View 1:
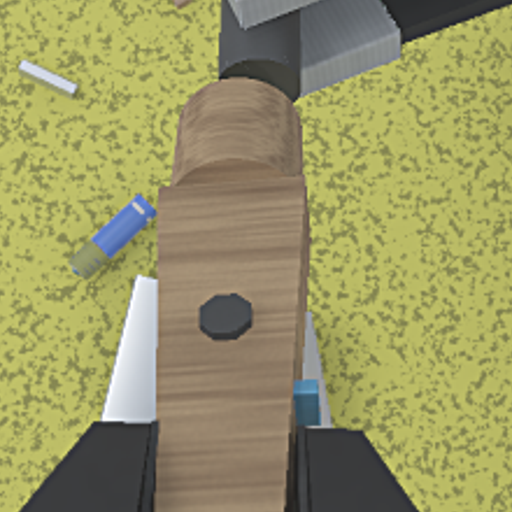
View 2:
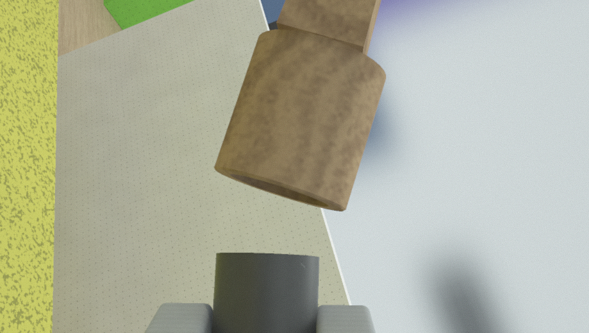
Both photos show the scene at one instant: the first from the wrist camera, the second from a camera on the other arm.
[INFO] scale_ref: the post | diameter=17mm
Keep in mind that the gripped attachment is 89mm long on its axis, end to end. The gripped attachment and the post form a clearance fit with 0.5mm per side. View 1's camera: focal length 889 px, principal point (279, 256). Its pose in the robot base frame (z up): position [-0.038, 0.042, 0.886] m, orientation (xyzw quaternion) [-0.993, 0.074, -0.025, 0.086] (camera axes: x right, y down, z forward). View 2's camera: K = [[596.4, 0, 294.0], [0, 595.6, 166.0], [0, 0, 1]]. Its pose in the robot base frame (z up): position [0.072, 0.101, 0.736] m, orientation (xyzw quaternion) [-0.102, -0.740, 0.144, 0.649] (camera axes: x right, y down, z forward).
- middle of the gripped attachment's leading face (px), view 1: (239, 130)
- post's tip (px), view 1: (259, 88)
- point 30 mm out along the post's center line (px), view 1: (257, 213)
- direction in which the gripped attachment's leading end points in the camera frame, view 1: [-0.01, -0.69, 0.73]
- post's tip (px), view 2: (267, 255)
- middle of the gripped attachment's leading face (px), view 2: (279, 190)
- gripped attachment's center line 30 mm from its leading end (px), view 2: (330, 33)
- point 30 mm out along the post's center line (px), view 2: (275, 82)
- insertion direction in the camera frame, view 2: [-0.04, 0.98, -0.19]
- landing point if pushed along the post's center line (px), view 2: (276, 256)
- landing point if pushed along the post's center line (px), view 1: (241, 85)
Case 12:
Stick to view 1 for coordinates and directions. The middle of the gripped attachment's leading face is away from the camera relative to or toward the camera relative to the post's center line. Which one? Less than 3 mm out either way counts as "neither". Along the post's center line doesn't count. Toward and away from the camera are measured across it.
neither
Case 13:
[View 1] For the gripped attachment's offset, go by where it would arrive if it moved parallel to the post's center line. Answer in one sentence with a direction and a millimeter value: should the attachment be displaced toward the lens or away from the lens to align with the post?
It should be displaced 1 mm away from the lens.
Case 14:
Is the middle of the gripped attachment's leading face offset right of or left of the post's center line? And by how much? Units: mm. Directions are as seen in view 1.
left, 4 mm
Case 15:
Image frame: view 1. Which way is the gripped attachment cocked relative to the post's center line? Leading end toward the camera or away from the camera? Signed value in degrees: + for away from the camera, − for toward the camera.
16
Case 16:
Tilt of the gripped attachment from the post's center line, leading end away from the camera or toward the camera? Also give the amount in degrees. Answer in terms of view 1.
away, 16°
